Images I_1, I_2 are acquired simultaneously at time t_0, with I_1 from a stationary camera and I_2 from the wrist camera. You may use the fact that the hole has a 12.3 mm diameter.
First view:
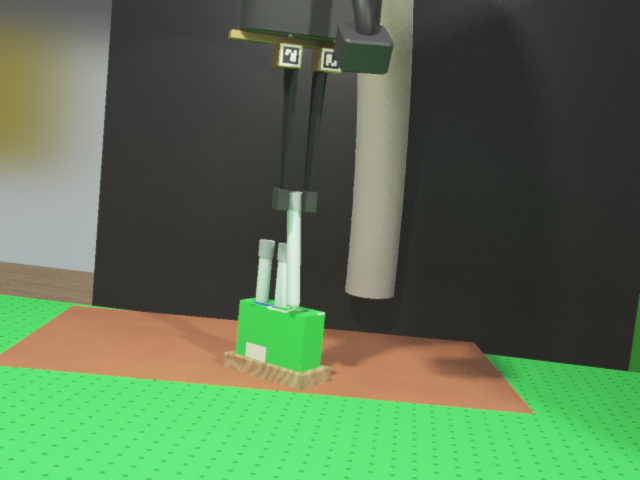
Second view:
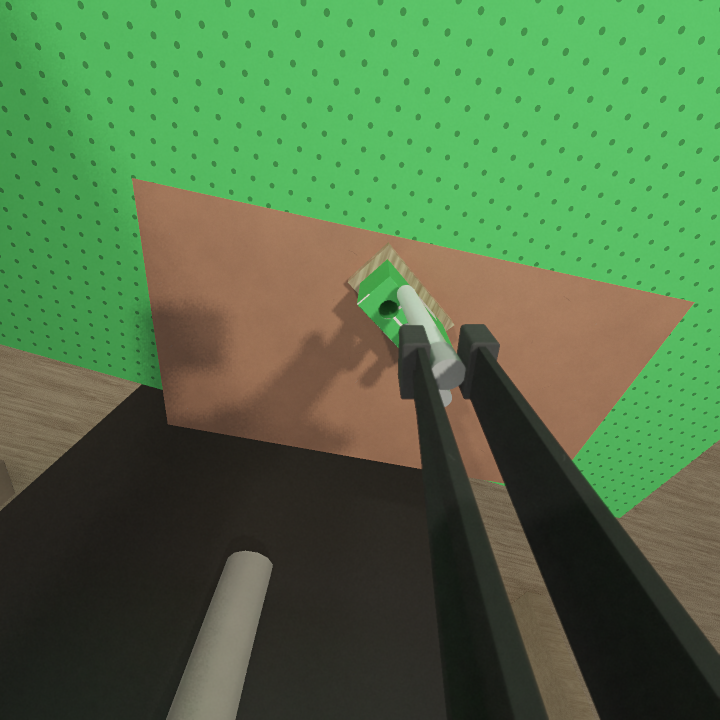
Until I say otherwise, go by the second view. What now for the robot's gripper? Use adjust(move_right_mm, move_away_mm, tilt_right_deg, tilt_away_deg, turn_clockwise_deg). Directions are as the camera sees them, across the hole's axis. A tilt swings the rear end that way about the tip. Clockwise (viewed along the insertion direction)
adjust(-11.2, 11.5, -5, -1, 0)
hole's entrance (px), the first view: [300, 310]
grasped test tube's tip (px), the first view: [293, 308]
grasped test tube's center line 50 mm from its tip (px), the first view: [293, 245]
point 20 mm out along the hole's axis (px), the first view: [302, 285]
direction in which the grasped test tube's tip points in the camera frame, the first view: [-0.01, 0.99, 0.14]
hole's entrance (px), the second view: [388, 310]
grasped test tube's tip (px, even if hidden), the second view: [404, 291]
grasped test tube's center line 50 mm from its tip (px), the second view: [422, 326]
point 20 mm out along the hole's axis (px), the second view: [389, 323]
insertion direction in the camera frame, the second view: [0.05, -0.50, 0.86]
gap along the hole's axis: 4 mm
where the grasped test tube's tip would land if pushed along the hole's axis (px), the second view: [404, 289]
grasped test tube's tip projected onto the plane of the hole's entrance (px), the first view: [292, 313]

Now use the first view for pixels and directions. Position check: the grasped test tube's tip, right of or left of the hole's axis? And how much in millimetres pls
left, 6 mm

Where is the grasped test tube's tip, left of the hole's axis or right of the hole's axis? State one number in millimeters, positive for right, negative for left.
-6
